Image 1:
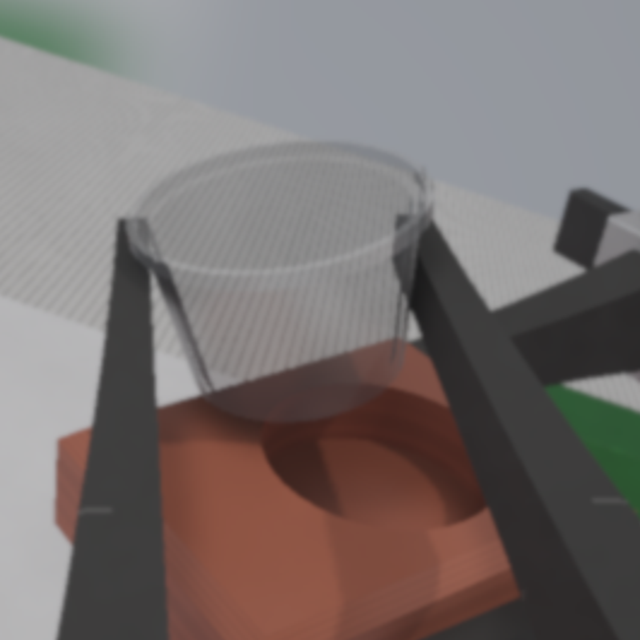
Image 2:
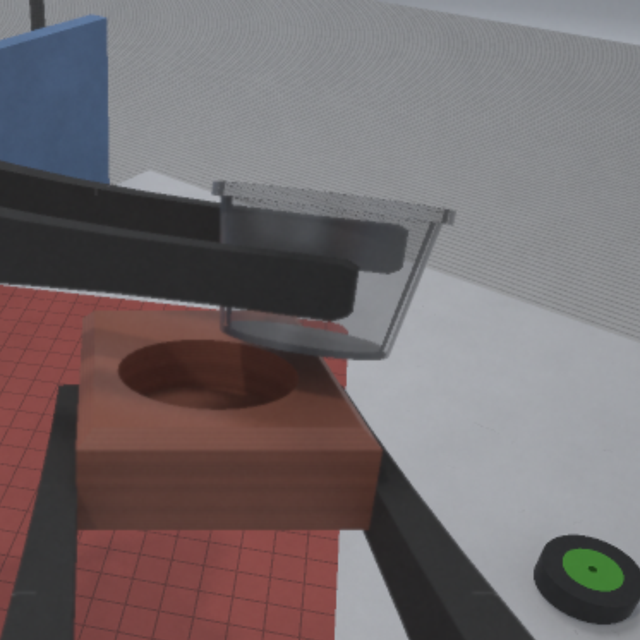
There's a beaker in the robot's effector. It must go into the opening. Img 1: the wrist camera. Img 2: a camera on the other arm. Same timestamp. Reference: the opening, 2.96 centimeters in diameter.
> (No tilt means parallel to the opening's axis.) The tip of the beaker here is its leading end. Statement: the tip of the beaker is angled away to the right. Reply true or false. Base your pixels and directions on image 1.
true
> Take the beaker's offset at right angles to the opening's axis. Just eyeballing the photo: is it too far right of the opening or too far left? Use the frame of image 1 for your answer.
It's too far left.
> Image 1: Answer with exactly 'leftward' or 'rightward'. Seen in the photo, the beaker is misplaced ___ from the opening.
leftward
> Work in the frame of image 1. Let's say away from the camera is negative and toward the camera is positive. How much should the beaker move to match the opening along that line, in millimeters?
+10 mm
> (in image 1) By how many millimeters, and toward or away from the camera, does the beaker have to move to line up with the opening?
10 mm toward the camera.
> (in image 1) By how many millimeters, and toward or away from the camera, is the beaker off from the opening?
10 mm away from the camera.
